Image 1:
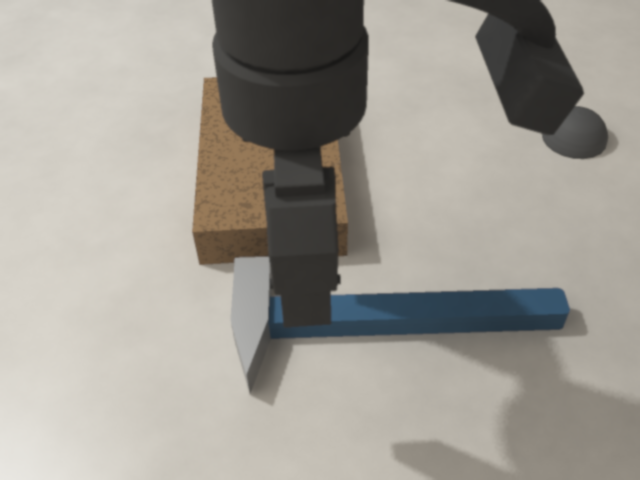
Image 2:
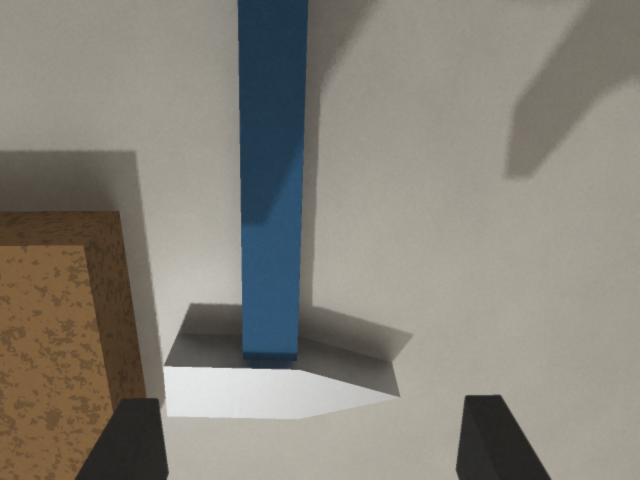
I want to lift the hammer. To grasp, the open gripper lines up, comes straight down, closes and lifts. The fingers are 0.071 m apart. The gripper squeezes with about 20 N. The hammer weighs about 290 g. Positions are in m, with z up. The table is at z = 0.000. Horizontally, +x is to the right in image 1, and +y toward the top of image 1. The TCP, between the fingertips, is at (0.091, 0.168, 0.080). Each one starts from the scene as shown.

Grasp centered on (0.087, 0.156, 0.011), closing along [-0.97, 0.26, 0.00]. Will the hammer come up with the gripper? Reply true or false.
false

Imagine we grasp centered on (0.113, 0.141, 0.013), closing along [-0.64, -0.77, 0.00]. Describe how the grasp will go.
A finger hits the hammer on the way in.

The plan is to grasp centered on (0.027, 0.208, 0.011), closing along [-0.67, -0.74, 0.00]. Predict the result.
A finger hits the box on the way in.
